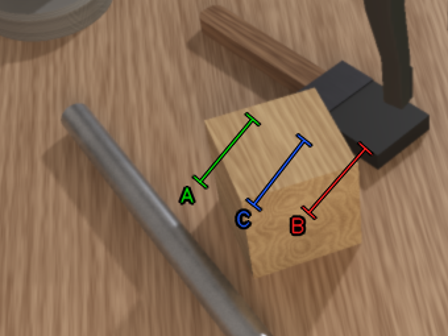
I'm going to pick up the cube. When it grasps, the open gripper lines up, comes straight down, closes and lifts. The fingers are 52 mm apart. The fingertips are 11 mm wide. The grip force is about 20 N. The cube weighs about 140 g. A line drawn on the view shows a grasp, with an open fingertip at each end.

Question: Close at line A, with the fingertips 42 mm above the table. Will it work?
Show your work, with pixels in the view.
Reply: Open fingertips: [200, 181] and [252, 119]
Way in: clear.
The fingers overlap it by 19 mm from their tips.
They meet a corner or a slope.
That's too steep for friction to hold.
Answer: No
